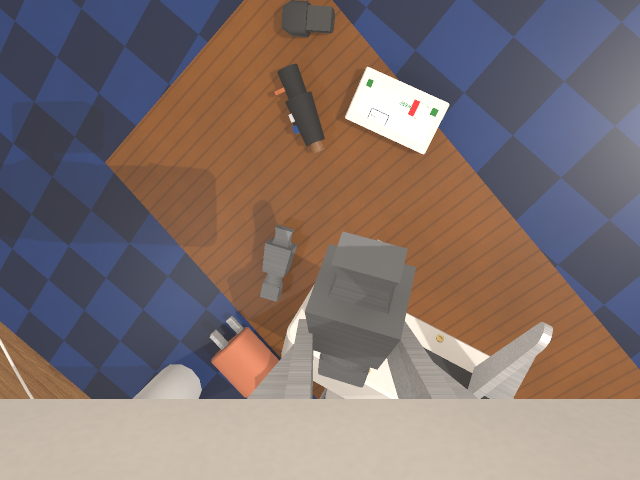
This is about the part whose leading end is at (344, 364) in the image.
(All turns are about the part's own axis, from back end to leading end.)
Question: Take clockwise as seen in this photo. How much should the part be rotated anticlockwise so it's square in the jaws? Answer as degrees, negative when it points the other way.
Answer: 17
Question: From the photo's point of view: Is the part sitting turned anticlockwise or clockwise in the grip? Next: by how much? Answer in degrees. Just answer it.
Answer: Clockwise, 17°
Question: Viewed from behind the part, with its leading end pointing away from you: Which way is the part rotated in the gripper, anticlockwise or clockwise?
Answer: Clockwise
